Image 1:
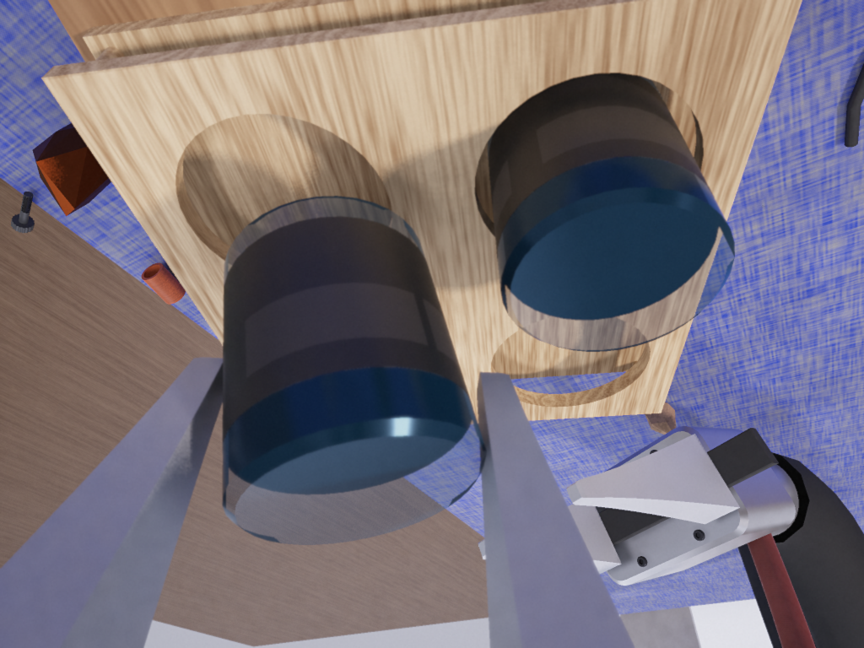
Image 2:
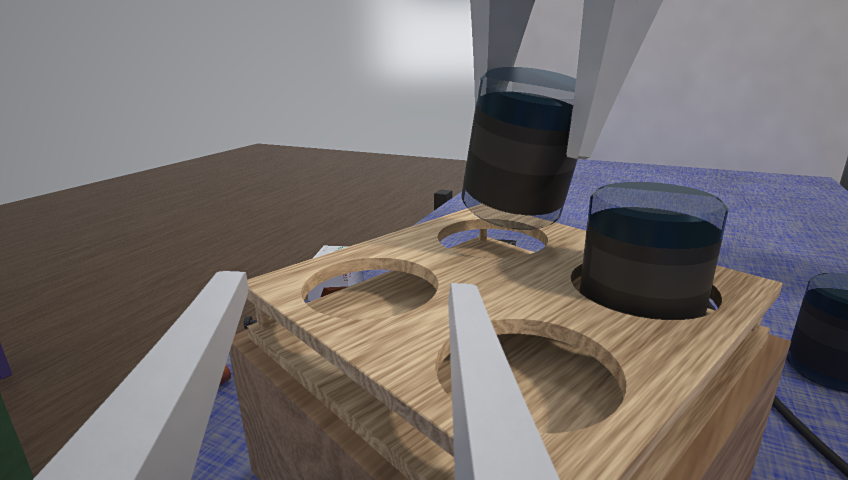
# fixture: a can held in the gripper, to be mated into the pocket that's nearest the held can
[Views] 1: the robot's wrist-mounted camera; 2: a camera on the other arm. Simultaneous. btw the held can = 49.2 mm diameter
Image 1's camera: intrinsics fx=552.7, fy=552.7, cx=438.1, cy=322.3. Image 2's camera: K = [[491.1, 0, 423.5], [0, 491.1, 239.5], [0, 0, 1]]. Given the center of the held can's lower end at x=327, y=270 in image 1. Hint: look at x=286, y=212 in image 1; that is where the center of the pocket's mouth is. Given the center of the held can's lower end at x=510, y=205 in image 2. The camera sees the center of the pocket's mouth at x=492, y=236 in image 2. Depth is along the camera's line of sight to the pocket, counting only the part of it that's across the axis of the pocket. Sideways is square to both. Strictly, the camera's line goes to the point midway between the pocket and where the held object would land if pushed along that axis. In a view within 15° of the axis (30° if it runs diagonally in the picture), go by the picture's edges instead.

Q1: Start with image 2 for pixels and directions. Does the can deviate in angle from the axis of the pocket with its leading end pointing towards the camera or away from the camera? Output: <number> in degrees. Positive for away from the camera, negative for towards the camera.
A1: +11
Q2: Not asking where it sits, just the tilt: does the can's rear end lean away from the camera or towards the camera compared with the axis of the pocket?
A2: towards
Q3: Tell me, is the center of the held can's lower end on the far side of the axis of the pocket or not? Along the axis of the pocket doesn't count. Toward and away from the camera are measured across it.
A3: no
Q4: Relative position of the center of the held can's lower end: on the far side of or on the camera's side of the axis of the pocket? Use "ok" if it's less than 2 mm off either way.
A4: camera's side
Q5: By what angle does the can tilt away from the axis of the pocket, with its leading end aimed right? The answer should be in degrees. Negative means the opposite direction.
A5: -8
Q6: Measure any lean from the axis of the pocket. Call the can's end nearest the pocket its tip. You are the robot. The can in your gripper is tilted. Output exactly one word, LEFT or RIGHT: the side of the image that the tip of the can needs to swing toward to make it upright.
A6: RIGHT
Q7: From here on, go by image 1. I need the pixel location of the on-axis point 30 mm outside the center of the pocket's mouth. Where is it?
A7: x=263, y=290
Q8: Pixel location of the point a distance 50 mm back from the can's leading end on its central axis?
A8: x=355, y=447
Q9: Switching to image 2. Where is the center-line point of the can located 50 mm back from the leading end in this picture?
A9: x=532, y=105
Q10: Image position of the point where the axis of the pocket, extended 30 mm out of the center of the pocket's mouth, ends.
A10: x=494, y=181
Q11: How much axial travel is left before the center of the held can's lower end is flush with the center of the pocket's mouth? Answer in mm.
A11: 21 mm
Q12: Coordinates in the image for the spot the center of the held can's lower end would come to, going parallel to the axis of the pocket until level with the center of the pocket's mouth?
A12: x=508, y=244
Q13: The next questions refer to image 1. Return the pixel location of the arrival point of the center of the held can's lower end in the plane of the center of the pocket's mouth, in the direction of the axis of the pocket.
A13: x=338, y=217
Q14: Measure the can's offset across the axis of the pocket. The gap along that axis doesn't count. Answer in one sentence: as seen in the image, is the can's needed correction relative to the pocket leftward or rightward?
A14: Its needed correction is leftward.
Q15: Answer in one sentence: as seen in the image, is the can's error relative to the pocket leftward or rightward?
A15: Its error is rightward.
